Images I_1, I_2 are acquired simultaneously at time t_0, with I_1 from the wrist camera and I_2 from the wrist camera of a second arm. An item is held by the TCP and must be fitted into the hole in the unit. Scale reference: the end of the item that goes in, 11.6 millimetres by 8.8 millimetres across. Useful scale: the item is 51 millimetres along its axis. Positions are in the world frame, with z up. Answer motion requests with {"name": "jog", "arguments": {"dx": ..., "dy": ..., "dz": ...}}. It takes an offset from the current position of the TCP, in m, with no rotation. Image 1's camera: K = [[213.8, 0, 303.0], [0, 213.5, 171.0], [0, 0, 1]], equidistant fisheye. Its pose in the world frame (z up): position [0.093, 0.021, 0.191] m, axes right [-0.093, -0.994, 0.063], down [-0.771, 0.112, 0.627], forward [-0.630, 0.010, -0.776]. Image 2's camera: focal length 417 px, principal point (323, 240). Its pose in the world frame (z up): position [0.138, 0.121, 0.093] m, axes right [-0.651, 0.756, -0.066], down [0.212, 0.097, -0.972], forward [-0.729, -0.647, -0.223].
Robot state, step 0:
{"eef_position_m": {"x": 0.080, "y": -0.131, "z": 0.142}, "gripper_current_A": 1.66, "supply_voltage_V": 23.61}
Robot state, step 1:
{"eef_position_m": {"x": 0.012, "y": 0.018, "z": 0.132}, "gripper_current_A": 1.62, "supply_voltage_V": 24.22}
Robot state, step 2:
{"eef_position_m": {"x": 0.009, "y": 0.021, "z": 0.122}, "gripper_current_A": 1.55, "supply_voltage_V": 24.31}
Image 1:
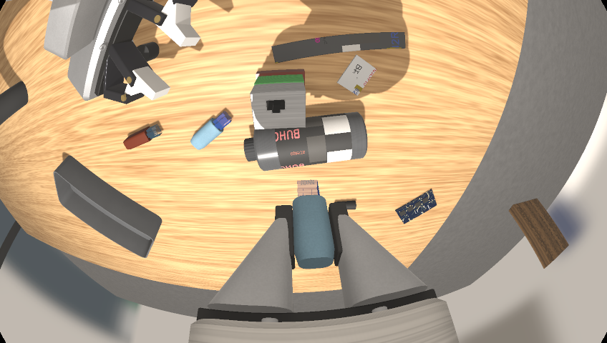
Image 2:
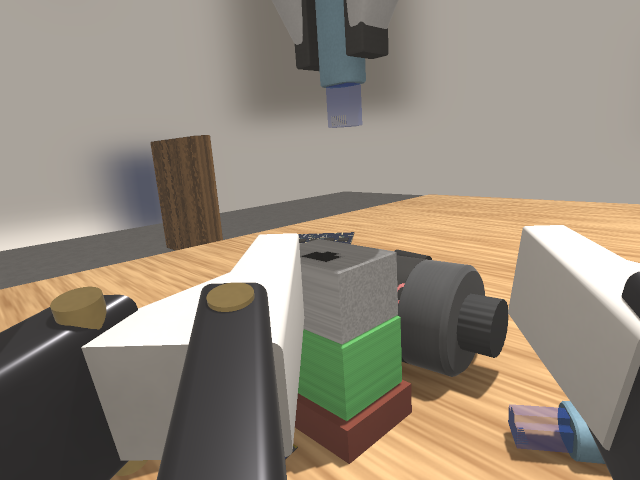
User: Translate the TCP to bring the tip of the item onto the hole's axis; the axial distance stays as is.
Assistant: {"name": "jog", "arguments": {"dx": 0.035, "dy": 0.015, "dz": 0.000}}
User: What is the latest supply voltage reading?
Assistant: 24.31 V
